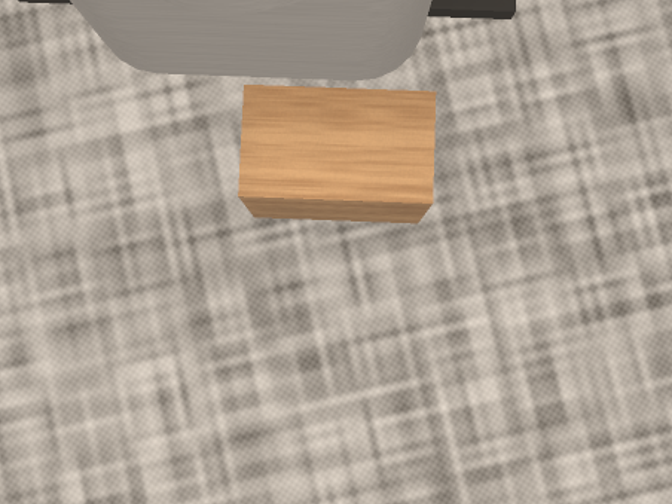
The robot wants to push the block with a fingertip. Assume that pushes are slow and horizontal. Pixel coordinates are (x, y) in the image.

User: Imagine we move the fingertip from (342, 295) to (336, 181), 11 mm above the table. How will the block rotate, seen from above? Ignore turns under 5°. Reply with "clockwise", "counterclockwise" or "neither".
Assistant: neither
